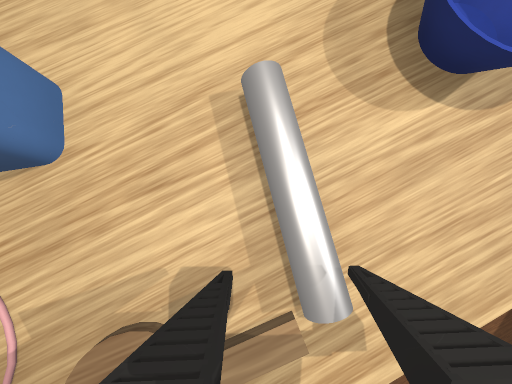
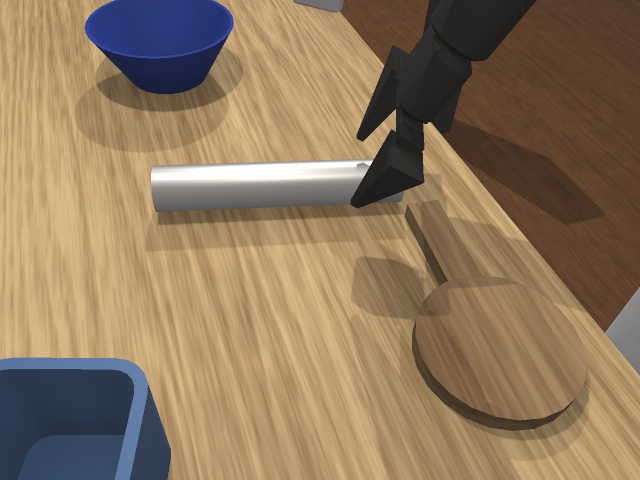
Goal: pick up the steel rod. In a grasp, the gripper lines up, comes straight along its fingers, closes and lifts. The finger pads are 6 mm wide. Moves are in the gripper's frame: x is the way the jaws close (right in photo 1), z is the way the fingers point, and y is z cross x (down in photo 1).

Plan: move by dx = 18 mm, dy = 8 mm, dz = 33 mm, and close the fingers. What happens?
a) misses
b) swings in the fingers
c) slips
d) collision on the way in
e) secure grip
b

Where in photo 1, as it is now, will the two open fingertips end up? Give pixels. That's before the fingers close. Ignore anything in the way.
(260, 252) and (350, 248)

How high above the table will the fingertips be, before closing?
16 mm

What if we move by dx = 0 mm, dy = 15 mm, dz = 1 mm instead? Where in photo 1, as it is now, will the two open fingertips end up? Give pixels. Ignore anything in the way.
(234, 293) and (344, 288)

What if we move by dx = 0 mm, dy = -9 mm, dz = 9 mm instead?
(233, 252) and (342, 248)
